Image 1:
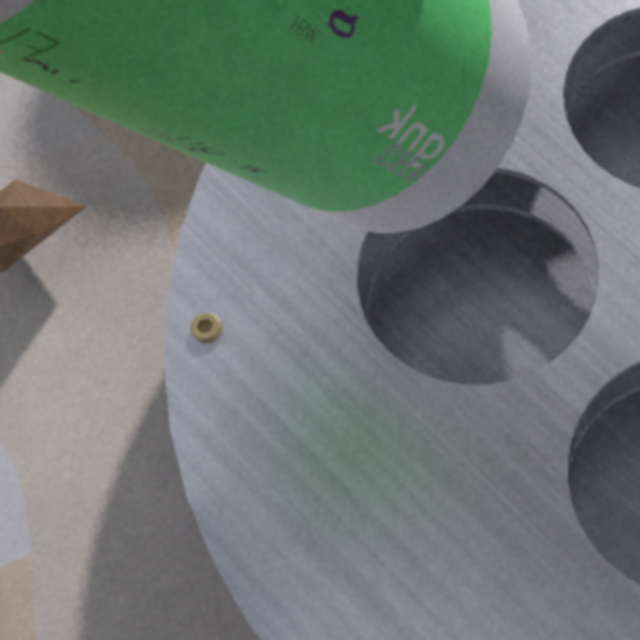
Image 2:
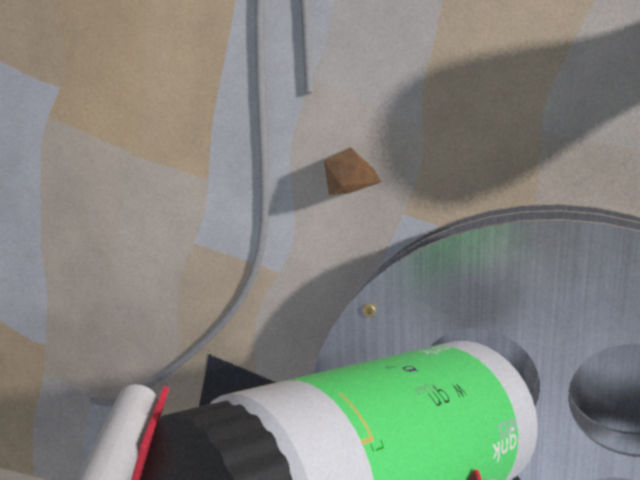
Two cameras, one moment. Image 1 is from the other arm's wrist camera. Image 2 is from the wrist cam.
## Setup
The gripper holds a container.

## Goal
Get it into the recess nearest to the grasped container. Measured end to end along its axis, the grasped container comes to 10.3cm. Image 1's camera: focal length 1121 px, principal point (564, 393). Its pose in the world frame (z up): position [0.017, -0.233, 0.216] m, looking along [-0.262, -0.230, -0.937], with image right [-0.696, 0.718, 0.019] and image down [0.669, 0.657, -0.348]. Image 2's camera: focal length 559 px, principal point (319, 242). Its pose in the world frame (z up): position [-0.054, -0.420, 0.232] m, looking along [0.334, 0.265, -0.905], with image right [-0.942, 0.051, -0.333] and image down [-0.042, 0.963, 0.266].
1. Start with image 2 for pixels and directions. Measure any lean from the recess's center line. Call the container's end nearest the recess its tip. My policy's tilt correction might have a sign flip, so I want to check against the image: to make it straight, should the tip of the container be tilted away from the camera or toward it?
The tip should be tilted toward the camera.
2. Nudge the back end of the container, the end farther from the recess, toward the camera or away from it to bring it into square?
Away from it
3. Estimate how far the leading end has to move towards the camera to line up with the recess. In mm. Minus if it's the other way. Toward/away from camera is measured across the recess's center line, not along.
-12.6
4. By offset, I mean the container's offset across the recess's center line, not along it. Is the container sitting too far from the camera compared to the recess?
No
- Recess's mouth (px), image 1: (478, 271)
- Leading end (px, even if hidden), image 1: (412, 97)
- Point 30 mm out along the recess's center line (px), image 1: (468, 187)
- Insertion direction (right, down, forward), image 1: [-0.02, 0.35, 0.94]
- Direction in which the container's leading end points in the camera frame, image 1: [0.45, 0.14, 0.88]
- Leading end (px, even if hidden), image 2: (472, 409)
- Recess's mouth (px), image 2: (477, 381)
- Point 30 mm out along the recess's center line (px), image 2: (471, 425)
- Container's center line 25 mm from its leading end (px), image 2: (426, 428)
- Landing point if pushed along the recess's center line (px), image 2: (481, 353)
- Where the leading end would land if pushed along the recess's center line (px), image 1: (436, 225)
